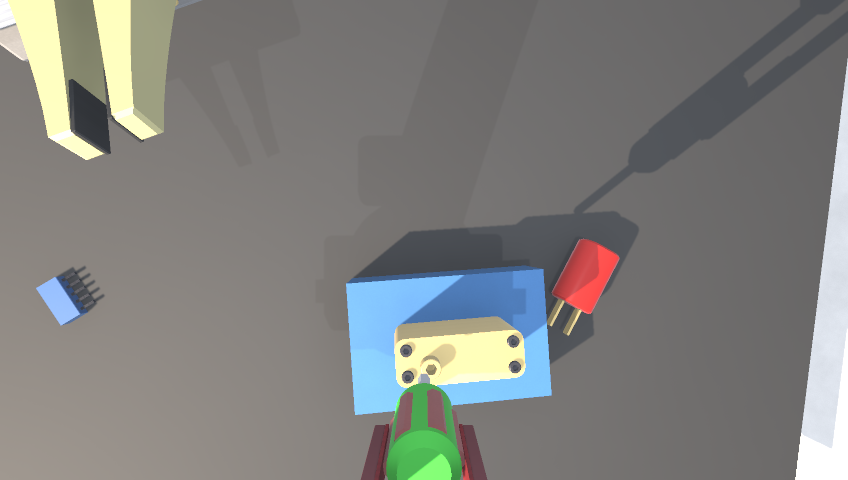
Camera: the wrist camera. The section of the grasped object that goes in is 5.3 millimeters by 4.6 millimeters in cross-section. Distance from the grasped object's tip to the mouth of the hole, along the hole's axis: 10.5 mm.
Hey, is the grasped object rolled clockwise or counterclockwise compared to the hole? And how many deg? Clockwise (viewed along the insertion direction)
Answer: Clockwise, 4 deg

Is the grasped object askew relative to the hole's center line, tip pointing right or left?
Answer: Right

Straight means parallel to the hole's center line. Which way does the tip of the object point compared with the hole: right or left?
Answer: Right
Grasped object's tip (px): (424, 378)
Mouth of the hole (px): (431, 369)
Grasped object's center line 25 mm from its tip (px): (424, 402)
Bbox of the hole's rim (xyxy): [425, 364, 437, 375]
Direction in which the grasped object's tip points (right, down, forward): [0.00, 0.00, 1.00]
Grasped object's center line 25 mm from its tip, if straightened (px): (428, 401)
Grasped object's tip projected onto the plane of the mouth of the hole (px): (422, 370)
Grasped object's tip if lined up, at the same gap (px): (433, 377)
